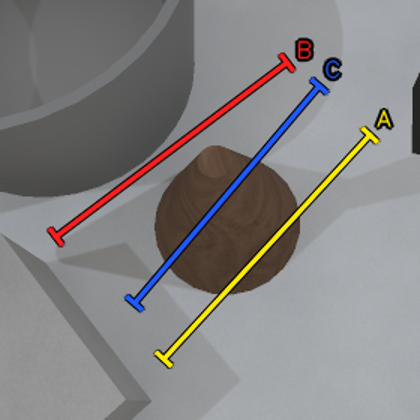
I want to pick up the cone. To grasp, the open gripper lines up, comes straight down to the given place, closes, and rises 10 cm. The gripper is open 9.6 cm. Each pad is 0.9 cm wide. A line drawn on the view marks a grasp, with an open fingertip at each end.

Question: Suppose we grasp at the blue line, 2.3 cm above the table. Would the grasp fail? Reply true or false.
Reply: false
